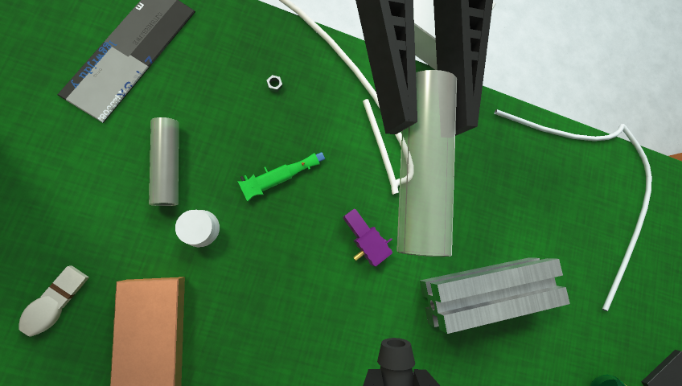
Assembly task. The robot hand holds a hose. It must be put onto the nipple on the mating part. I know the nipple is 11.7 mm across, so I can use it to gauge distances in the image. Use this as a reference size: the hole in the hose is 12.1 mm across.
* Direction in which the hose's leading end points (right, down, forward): [-0.05, 1.00, -0.08]
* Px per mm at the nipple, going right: 3.2
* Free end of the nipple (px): [396, 343]

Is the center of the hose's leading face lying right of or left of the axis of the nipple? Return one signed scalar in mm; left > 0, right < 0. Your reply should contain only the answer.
-8.6

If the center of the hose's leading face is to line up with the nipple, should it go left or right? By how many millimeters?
Left, 8.6 mm
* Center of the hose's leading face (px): [423, 253]
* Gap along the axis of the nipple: 28.3 mm
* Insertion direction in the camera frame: [0.00, 1.00, -0.04]
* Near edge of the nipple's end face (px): [395, 349]
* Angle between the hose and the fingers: 4°
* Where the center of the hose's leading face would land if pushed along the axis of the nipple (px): [424, 348]
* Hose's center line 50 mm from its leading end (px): [429, 93]

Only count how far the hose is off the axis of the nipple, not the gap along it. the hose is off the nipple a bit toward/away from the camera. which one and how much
toward, 2.7 mm

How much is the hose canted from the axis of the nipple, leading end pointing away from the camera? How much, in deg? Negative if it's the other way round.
-3
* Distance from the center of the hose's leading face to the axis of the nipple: 9.0 mm
